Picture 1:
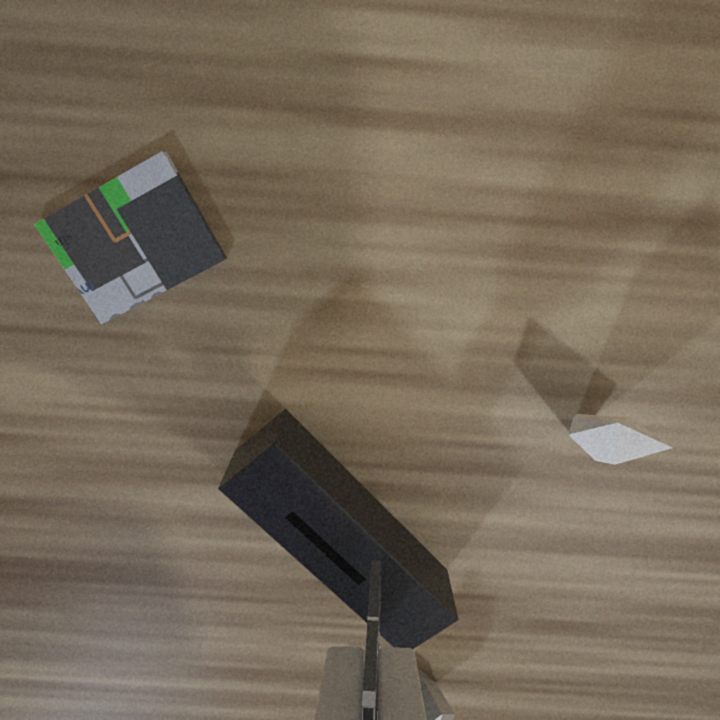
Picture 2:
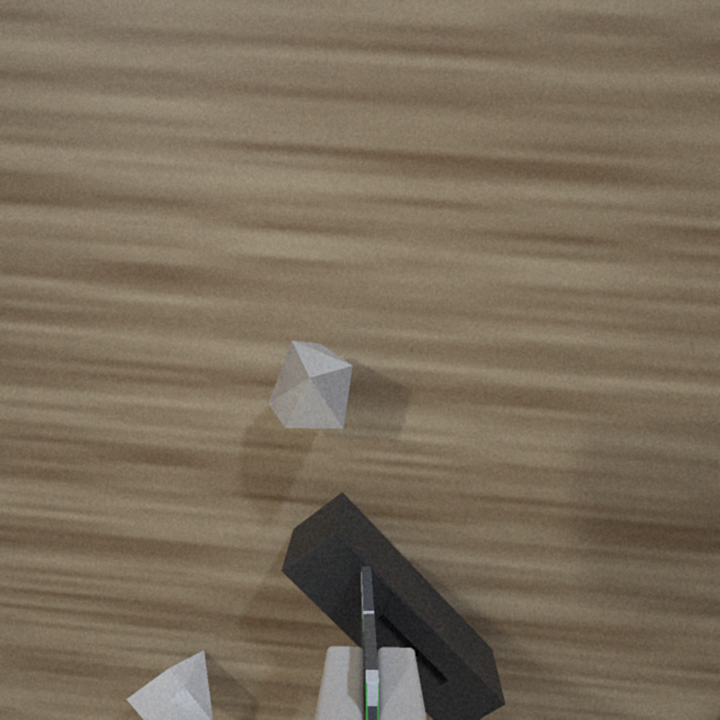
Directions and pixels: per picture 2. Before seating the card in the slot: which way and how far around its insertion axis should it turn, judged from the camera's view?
counterclockwise 40.9°
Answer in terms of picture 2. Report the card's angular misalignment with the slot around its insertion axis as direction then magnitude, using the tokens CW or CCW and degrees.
CW 40.9
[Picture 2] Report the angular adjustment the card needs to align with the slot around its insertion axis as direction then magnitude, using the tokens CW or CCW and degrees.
CCW 40.9
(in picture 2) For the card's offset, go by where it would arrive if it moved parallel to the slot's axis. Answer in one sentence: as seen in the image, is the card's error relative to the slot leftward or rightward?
Its error is leftward.
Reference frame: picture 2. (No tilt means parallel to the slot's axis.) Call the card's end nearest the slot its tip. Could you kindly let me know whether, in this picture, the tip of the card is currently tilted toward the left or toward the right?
The tip is tilted toward the left.
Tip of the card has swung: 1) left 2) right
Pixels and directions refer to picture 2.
1
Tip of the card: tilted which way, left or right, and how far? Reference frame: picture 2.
4.1° to the left
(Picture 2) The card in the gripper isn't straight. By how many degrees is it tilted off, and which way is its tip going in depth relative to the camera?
3.6°, tip away from the camera
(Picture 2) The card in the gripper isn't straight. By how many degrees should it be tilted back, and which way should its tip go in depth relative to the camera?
3.6°, tip toward the camera
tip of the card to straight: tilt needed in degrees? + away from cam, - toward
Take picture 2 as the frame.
-3.6°
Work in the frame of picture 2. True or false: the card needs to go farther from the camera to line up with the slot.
True
